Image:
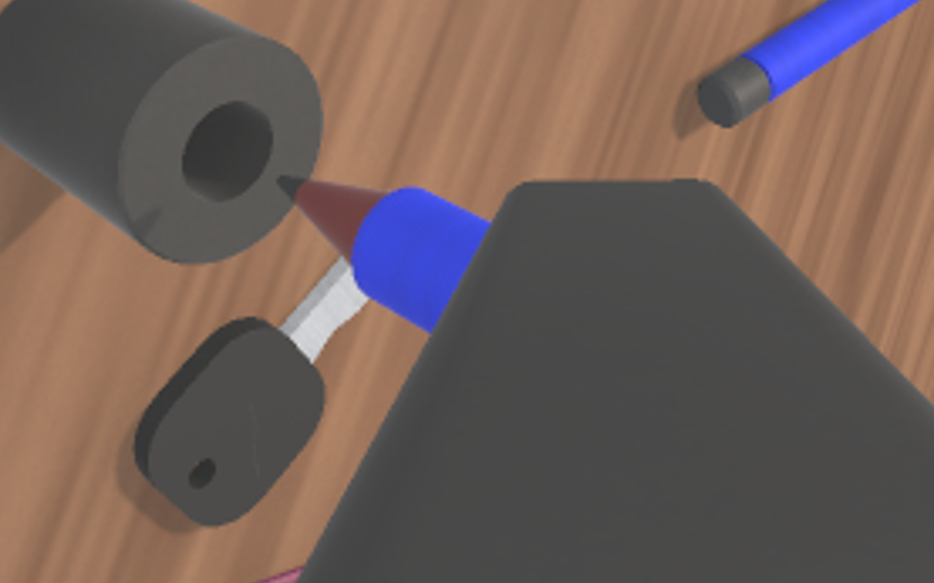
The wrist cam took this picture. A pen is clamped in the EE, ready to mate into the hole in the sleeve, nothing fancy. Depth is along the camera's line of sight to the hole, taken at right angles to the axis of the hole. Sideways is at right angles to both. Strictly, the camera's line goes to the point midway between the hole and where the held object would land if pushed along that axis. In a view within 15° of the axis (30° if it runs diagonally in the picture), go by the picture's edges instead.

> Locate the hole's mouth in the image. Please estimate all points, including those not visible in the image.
(228, 151)

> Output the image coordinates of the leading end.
(281, 180)

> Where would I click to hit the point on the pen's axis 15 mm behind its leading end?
(383, 235)

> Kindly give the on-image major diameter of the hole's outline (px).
109

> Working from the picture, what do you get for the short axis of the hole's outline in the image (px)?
81

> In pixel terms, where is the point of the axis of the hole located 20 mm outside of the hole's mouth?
(353, 225)

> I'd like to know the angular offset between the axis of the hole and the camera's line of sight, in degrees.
39

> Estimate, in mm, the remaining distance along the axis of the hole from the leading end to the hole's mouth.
9.6 mm

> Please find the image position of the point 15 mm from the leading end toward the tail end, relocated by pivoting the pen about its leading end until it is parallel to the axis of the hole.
(382, 239)

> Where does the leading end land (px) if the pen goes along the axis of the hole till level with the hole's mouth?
(224, 147)

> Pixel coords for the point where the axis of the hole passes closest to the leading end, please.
(285, 185)

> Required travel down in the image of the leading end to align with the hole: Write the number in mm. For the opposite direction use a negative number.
0.2

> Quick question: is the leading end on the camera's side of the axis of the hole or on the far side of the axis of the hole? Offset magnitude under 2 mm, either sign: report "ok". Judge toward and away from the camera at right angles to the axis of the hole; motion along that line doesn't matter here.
ok

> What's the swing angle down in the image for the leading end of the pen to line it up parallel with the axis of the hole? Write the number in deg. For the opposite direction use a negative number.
-1

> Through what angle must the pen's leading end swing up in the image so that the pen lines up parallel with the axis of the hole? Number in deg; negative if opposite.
1

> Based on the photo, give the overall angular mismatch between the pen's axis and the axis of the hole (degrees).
1
